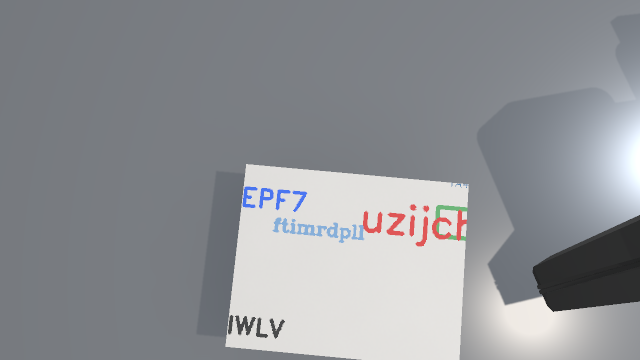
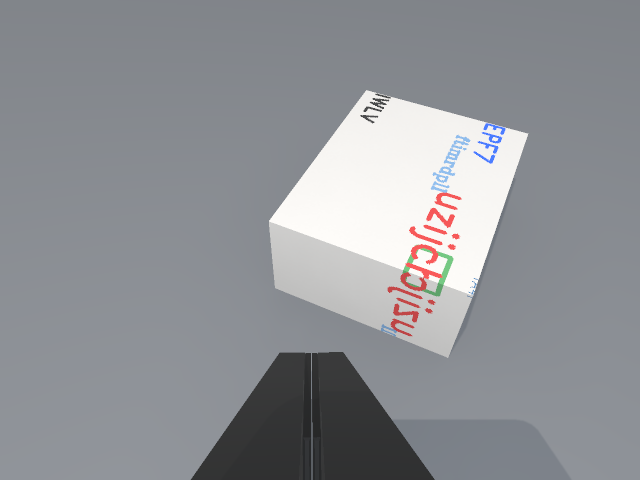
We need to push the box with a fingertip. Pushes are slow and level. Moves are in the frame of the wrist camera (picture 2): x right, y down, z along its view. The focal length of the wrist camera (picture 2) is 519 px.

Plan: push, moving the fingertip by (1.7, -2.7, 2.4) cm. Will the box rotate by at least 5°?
No

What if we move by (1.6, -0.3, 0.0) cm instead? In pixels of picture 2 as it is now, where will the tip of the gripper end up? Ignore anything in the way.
(382, 371)

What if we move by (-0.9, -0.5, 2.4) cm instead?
(279, 340)
